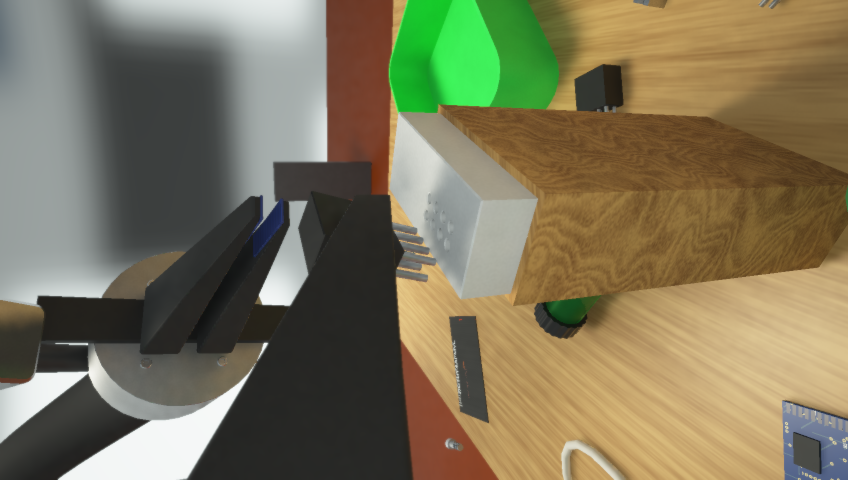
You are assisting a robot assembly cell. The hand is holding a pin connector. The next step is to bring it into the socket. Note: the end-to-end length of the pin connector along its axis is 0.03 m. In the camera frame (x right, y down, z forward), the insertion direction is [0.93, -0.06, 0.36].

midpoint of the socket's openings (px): (437, 221)
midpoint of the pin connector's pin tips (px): (420, 253)
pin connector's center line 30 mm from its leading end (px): (310, 231)
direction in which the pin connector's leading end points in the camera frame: [0.86, 0.20, 0.47]
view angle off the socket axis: 67°
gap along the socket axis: 3.2 mm
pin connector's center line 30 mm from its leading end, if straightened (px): (305, 262)
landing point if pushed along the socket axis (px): (431, 253)
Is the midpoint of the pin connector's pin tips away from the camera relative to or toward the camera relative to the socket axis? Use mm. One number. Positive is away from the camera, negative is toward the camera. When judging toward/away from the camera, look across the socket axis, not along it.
5.3
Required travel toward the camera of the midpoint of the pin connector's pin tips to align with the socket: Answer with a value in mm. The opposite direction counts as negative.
5.3
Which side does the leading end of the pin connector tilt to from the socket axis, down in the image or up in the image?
down
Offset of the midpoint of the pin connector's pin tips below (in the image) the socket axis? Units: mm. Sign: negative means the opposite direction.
8.3
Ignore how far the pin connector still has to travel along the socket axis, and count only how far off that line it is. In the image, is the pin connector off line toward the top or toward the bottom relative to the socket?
Toward the bottom
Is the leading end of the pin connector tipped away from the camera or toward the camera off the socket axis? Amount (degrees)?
away, 8°
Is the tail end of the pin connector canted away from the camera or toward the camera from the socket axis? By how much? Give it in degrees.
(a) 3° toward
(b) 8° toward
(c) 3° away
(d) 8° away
b
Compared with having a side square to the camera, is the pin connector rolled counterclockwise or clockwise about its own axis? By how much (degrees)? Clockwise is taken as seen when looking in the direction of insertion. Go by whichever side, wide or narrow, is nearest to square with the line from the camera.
clockwise, 28°
